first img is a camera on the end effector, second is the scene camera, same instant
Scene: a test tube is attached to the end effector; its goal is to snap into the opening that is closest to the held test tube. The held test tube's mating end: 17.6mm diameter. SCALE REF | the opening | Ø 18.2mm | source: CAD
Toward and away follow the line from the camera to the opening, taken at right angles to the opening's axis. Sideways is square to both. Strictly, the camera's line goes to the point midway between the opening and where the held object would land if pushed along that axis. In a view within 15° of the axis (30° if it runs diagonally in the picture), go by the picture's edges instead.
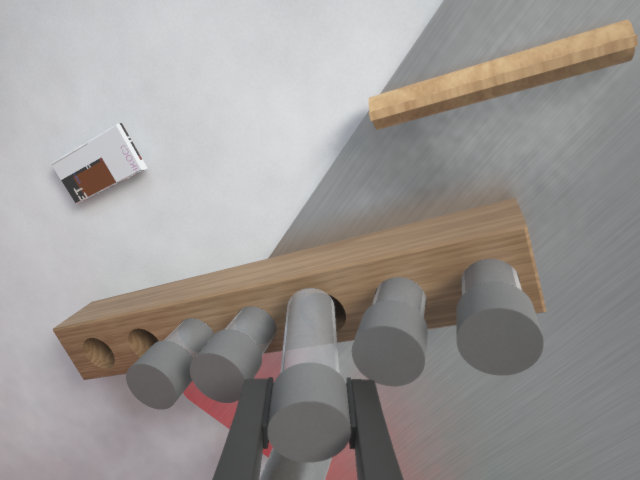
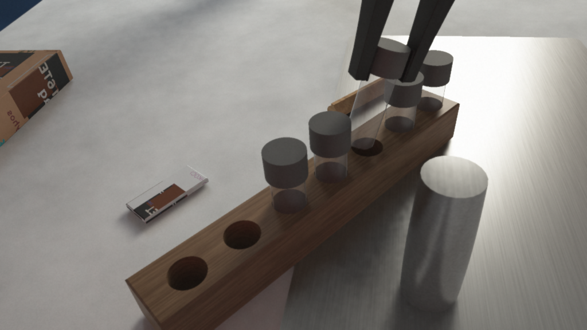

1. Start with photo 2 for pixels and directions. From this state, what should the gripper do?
Swing the test tube's rear end 14° left and 8° closer to the camera, pivoting on its tip. Shift the test tube 5 mm right and 1 mm closer to the camera. Then push it straight in.
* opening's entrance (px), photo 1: [322, 313]
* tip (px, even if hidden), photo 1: [310, 307]
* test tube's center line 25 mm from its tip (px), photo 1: [310, 349]
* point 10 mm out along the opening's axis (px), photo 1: [315, 328]
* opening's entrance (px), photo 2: [367, 146]
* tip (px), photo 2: [358, 141]
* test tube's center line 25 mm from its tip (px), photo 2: [370, 103]
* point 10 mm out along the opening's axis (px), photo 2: [367, 132]
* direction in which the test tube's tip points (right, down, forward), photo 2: [-0.20, 0.81, 0.55]
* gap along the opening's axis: 2 mm
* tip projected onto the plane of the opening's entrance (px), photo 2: [357, 145]
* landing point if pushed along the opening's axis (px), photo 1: [312, 303]
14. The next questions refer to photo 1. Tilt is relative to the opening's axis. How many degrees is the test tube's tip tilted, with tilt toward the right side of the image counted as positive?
-15°
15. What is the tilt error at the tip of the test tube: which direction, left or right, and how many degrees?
Left, 15°
